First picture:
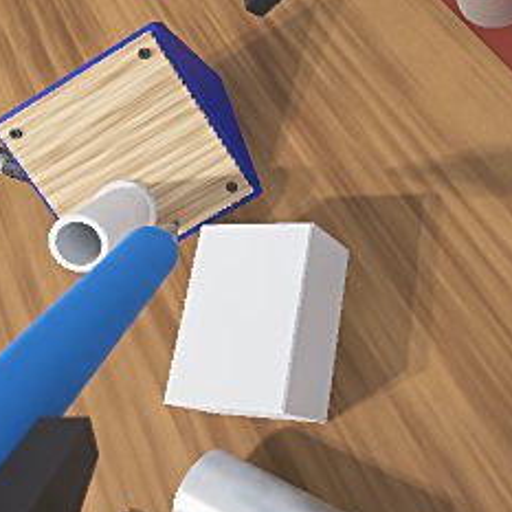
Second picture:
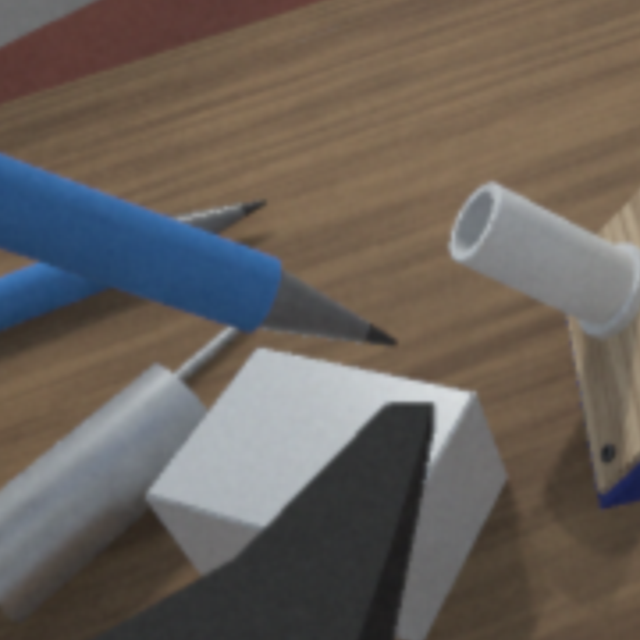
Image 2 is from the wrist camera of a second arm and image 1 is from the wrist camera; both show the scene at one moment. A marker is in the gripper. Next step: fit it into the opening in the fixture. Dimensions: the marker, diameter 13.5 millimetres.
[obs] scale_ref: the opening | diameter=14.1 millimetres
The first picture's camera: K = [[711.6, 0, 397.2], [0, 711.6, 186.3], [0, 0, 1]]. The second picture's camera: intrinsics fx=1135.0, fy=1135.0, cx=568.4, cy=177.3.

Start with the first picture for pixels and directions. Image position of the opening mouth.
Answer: (78, 243)

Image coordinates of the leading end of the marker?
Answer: (176, 223)

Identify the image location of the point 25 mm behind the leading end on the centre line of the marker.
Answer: (151, 250)

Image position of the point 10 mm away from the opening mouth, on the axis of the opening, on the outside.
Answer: (63, 254)

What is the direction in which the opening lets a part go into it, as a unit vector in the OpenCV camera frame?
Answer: [0.00, -0.23, 0.97]

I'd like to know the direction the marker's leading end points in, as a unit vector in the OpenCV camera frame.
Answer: [-0.05, -0.23, 0.97]

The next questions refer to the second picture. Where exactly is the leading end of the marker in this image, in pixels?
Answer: (395, 343)

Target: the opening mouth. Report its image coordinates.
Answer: (473, 221)

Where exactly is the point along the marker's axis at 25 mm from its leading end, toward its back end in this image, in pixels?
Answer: (269, 298)

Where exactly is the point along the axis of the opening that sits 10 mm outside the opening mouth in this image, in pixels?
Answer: (433, 201)

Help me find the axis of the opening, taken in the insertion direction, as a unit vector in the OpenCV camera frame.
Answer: [0.78, 0.43, 0.45]

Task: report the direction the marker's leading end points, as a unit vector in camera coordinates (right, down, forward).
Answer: [0.79, 0.38, 0.48]

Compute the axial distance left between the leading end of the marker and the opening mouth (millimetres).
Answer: 13.9

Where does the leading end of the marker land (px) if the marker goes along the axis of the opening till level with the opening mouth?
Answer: (459, 370)

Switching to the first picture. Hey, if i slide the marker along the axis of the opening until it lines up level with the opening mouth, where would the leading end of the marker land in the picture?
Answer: (190, 210)

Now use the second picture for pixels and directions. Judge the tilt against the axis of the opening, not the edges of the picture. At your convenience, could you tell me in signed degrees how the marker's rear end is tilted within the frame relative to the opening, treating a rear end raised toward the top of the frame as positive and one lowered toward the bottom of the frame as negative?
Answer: -2.7°

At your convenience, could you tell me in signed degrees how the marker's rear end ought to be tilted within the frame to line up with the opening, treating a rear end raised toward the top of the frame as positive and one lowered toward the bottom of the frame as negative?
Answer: +2.7°

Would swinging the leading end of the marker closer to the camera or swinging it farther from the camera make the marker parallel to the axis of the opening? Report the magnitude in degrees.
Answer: 1.2° closer

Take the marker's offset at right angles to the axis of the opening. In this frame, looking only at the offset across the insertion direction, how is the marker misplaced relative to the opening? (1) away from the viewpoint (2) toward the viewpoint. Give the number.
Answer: 2

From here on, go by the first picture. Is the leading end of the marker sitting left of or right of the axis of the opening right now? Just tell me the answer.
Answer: Right

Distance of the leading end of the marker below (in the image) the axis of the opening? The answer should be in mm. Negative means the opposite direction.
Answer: -10.5

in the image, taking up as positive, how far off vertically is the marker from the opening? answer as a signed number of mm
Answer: +10.5 mm
